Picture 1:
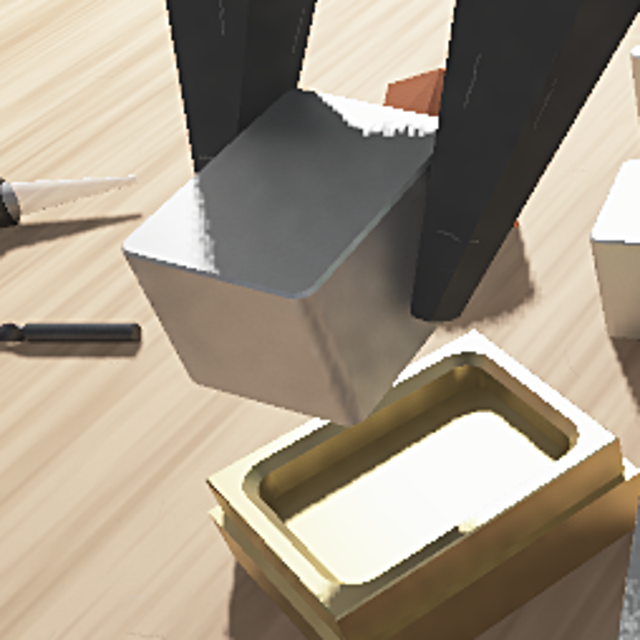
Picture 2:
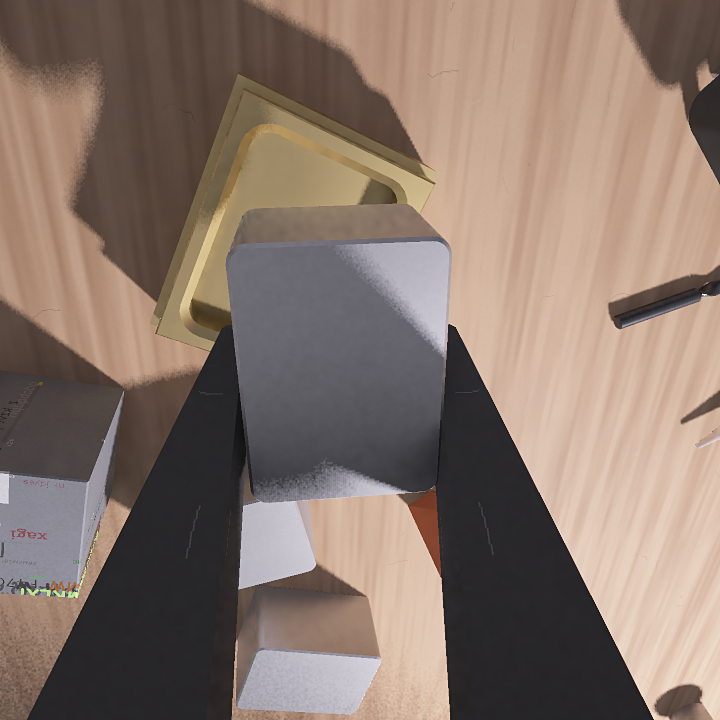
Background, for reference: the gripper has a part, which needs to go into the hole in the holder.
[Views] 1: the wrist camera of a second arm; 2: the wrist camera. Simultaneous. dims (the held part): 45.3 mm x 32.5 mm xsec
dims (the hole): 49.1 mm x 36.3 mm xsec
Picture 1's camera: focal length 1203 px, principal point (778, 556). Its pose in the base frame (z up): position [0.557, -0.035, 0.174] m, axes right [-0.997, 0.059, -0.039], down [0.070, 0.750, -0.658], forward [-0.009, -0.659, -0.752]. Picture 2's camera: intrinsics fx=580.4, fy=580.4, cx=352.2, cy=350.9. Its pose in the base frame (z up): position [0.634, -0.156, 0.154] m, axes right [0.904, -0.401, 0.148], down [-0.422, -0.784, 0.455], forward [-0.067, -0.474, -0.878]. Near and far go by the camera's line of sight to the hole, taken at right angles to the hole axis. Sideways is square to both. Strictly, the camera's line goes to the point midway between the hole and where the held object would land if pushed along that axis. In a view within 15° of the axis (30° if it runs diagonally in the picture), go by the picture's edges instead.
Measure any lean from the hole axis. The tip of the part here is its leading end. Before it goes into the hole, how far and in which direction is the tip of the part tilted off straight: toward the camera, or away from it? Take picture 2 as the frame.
3° away from the camera

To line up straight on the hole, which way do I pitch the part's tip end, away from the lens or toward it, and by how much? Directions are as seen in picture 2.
Toward the lens, 3°

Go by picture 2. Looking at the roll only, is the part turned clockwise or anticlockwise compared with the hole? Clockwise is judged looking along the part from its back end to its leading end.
Anticlockwise

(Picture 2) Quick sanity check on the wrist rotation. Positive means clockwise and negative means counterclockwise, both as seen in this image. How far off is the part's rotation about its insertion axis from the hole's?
-26°

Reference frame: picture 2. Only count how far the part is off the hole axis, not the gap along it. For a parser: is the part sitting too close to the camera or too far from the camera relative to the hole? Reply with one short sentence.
It is too far from the camera.

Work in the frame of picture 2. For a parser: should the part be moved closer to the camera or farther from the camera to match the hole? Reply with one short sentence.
It should be moved closer to the camera.

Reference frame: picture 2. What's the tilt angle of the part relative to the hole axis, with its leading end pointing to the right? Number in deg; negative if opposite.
3

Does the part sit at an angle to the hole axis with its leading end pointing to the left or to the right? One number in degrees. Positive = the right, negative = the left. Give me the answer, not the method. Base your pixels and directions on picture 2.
3

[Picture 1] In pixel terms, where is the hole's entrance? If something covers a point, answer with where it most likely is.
(412, 457)

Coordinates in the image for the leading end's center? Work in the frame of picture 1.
(347, 316)

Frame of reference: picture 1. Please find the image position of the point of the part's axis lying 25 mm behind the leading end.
(300, 190)

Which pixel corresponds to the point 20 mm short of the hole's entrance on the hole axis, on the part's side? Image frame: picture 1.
(381, 373)

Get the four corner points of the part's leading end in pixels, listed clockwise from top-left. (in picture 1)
(339, 220), (492, 257), (357, 429), (188, 381)

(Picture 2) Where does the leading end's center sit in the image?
(333, 321)

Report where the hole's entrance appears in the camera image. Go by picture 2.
(292, 260)

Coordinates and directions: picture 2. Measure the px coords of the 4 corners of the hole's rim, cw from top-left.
(257, 125), (406, 195), (320, 370), (182, 323)

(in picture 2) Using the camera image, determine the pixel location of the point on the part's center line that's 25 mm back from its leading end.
(343, 379)

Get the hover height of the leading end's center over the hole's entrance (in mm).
28.0 mm

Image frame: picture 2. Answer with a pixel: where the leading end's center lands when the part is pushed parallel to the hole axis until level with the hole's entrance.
(319, 273)

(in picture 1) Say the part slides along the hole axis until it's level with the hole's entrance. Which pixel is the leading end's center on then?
(393, 437)
